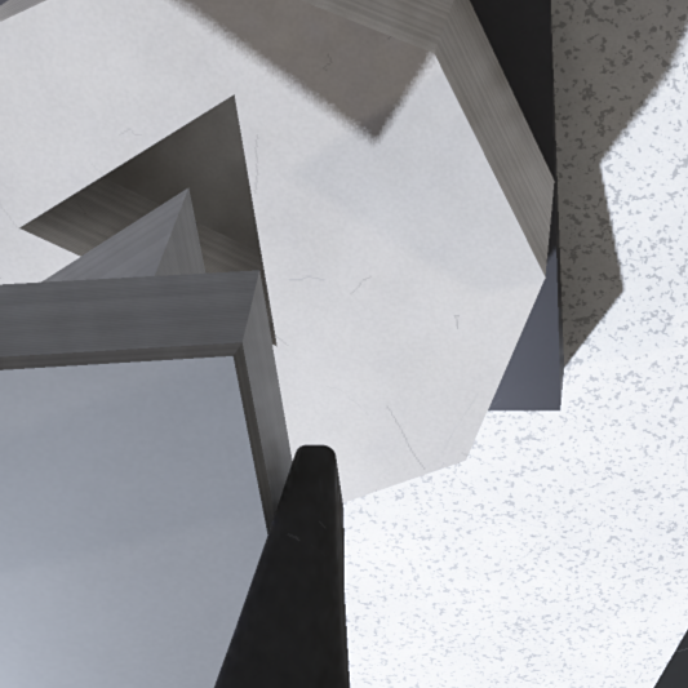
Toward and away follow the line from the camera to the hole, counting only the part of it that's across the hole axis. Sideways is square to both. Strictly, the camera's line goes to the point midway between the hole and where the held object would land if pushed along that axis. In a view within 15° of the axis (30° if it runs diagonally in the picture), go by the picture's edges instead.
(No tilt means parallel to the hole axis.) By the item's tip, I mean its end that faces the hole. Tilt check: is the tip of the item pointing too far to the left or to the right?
left
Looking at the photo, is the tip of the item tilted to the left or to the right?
To the left.
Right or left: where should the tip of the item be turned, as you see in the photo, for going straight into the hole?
right
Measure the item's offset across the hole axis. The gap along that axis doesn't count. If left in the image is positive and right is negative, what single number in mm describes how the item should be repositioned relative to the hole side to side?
+2 mm
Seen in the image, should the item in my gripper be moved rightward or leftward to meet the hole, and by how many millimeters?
Leftward, 2 mm
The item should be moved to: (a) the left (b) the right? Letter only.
a
